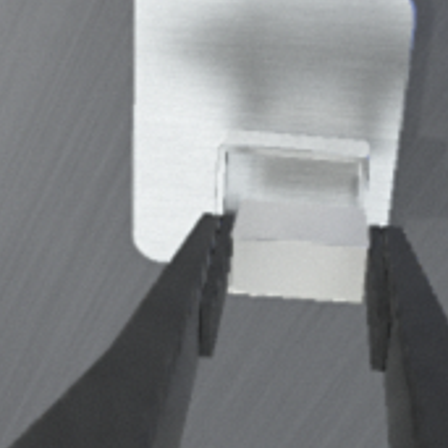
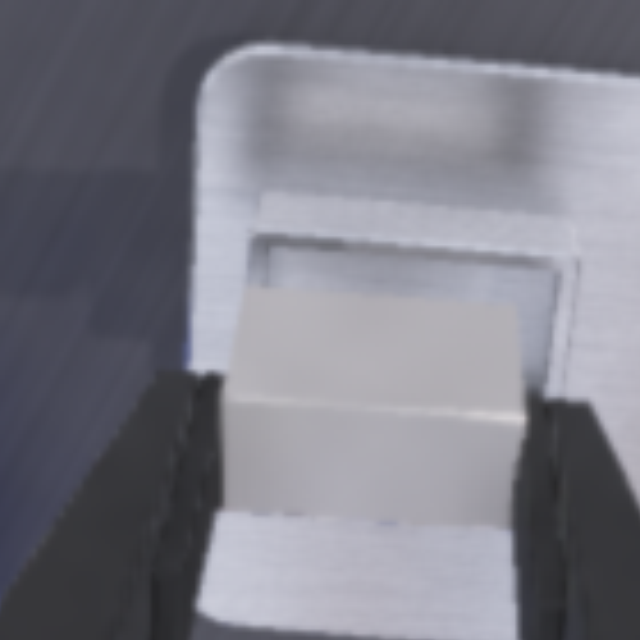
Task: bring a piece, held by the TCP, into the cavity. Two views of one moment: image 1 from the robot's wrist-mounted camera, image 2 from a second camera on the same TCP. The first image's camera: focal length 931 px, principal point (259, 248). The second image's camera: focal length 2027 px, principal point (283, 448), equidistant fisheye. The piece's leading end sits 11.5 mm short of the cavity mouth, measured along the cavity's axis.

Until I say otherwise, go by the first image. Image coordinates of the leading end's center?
(301, 229)
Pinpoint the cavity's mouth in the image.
(290, 191)
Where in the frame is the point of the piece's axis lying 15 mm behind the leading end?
(299, 258)
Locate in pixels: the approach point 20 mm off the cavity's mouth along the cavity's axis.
(286, 230)
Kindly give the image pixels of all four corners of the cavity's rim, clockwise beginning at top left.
(225, 151), (362, 163), (354, 230), (222, 218)
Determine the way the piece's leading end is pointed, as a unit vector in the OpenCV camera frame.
[0.07, -0.36, 0.93]
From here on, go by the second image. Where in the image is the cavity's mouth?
(407, 330)
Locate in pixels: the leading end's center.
(376, 348)
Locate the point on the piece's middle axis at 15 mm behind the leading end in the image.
(371, 433)
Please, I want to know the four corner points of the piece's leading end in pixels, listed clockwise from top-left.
(244, 283), (516, 303), (504, 411), (240, 392)
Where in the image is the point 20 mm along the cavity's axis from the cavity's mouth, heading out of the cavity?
(403, 426)
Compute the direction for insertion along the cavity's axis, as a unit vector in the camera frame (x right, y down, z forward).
[0.07, -0.45, 0.89]
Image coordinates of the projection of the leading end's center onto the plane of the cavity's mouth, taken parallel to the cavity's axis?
(380, 296)
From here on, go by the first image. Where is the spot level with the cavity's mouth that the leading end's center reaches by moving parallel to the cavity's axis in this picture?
(303, 207)
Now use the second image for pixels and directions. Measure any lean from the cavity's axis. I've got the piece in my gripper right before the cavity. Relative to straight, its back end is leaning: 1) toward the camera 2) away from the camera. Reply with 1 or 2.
2
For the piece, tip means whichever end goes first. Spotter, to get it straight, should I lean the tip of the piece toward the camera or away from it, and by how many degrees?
Away from the camera, 3°
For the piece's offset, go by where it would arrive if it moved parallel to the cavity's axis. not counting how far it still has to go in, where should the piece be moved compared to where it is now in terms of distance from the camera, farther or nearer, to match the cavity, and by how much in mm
farther, 3.2 mm
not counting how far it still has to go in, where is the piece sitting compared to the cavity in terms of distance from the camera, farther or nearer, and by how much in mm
nearer, 3.2 mm
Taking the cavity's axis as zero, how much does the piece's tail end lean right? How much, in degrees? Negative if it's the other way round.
0
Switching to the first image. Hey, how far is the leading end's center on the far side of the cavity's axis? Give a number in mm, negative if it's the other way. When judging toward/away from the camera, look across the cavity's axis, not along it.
3.1
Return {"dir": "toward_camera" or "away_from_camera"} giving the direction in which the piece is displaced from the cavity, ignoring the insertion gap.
{"dir": "away_from_camera"}
